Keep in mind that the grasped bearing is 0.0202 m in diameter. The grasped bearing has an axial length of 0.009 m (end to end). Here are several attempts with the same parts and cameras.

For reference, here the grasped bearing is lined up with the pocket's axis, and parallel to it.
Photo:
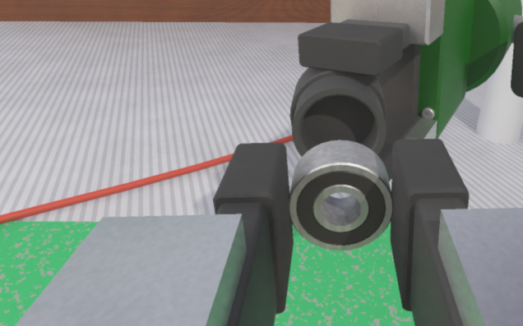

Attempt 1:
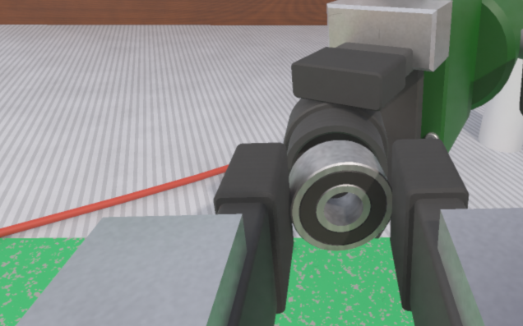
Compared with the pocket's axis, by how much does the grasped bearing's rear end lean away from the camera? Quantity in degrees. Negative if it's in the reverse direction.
0
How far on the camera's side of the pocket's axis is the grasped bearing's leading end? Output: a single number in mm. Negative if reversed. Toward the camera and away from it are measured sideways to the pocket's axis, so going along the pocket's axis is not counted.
4.4
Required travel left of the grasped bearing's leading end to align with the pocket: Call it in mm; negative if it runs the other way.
-0.1
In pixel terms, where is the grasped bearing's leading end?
[335, 183]
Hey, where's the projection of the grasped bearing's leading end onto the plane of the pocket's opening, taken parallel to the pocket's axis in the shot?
[335, 156]

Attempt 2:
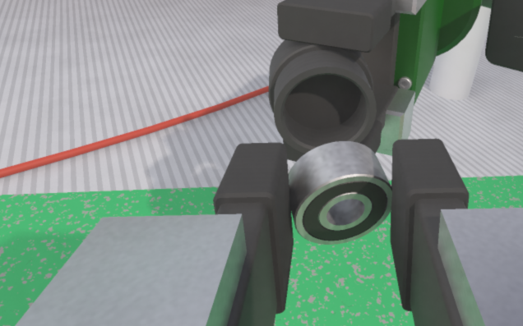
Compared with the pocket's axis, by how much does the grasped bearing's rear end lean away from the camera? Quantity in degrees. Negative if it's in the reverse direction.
10
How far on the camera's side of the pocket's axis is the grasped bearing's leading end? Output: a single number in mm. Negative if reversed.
-4.7
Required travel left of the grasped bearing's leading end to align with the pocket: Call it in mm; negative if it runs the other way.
-1.0
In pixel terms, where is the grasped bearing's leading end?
[333, 177]
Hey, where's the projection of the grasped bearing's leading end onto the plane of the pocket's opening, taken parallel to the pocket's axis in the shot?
[324, 130]

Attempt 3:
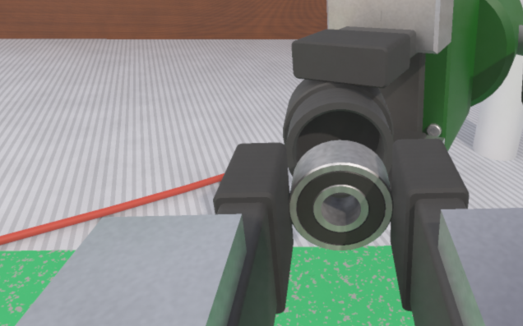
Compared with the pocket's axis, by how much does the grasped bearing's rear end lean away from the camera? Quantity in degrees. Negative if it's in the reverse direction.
2
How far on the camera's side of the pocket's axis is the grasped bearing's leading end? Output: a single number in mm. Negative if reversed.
-2.6
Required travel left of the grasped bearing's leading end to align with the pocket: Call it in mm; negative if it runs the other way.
-0.4
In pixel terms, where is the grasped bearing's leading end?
[340, 182]
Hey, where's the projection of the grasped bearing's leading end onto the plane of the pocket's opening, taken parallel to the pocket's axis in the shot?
[338, 164]

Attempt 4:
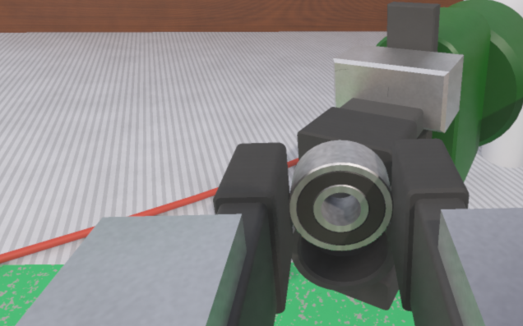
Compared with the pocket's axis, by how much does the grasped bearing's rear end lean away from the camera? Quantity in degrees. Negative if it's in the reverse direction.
0
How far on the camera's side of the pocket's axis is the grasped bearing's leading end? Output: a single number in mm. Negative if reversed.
18.4
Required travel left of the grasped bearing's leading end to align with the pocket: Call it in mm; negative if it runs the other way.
-0.5
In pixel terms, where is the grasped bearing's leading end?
[340, 182]
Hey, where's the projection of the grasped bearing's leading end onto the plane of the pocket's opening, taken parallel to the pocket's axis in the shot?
[340, 180]
